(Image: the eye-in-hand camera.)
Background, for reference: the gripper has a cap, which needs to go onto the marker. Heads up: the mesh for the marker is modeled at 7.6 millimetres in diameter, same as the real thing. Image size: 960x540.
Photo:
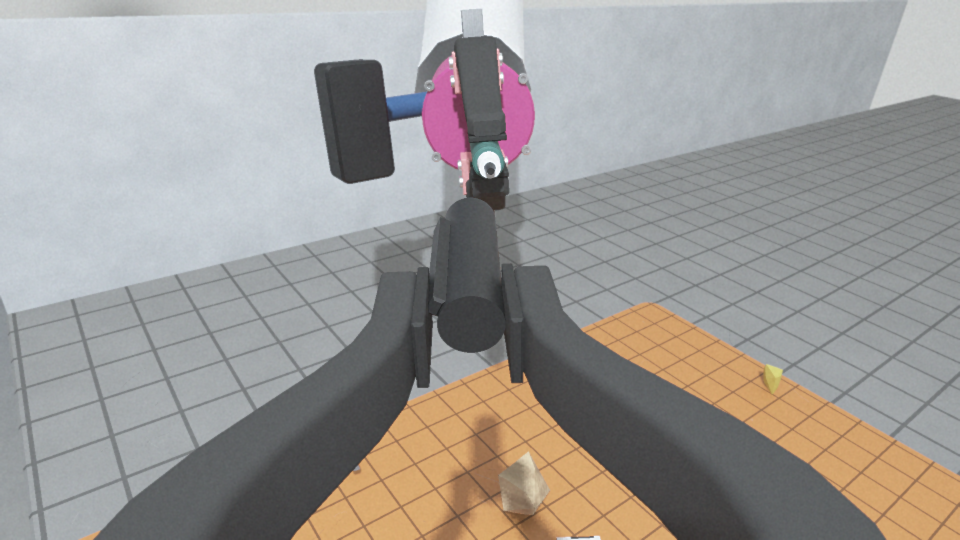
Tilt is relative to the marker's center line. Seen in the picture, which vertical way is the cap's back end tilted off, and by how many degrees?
Down, 7°
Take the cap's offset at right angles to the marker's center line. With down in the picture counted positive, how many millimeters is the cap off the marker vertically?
2 mm
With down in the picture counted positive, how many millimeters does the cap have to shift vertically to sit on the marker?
-2 mm
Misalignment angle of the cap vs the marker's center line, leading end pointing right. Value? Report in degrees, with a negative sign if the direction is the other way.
1
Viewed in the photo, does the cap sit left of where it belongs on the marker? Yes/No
Yes
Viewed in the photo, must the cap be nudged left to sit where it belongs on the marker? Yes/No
No
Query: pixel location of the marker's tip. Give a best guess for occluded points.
(490, 171)
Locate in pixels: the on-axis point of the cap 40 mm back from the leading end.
(471, 310)
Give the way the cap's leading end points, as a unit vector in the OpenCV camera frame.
[-0.02, -0.49, 0.87]
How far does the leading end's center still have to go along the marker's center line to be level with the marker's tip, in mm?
Hard to tell when looking along the axis: about 27 to 47 mm. A look from the side would settle it.
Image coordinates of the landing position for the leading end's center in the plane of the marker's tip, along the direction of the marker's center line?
(466, 178)
